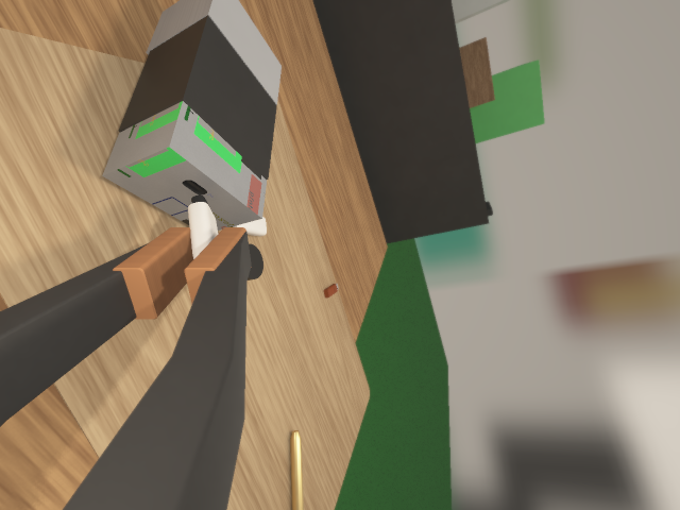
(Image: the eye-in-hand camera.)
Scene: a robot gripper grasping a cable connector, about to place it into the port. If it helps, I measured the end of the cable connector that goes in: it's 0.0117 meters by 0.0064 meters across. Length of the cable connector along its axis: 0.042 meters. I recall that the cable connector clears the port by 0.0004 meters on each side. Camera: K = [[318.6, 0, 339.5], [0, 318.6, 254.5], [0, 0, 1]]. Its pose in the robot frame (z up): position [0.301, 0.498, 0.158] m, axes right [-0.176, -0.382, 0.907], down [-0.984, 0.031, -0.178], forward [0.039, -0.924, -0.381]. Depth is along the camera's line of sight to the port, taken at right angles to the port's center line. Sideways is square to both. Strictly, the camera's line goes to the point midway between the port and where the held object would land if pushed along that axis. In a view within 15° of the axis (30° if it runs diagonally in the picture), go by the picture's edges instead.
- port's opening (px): (195, 187)
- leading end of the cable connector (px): (200, 203)
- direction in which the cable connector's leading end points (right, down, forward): [-0.33, -0.77, 0.54]
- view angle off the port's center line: 57°
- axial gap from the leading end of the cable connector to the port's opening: 6.4 mm
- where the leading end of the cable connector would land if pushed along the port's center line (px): (203, 193)
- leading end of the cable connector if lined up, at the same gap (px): (192, 198)
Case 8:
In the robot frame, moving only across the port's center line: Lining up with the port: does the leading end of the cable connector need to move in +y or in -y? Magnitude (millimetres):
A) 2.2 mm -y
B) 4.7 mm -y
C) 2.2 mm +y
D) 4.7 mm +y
D
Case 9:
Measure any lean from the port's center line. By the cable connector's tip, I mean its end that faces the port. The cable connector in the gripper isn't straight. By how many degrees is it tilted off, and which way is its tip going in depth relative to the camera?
18°, tip away from the camera
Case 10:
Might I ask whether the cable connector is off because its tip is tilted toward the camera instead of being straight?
No
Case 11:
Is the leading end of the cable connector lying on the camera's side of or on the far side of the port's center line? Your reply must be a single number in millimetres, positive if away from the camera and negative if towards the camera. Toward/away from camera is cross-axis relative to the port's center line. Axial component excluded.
3.0
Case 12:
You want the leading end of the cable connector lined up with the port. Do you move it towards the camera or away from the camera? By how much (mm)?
towards, 3.0 mm
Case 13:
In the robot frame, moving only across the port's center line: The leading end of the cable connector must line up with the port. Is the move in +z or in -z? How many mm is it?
-z, 0.1 mm
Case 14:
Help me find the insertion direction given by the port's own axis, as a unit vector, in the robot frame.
[0.91, -0.42, 0.00]
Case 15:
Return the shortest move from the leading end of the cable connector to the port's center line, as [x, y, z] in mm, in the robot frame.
[2.2, 4.7, -0.1]
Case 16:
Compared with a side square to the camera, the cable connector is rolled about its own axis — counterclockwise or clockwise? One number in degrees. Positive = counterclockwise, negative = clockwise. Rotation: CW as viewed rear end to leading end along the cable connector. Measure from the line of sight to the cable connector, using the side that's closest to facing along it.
15
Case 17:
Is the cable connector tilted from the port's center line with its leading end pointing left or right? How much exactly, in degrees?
left, 12°
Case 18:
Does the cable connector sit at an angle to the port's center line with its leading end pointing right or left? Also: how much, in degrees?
left, 12°
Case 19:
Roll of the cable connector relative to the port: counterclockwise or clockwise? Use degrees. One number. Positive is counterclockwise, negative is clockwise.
-25
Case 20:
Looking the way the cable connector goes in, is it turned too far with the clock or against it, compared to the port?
With it
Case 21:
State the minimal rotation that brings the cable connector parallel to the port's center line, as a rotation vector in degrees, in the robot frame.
[-9, -20, 1]
